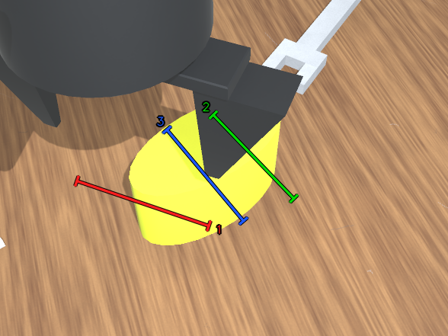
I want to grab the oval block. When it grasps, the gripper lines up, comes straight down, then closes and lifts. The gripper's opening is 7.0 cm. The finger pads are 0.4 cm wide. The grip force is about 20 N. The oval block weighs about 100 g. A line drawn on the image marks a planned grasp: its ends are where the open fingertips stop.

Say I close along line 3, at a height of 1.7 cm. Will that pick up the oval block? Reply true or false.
true
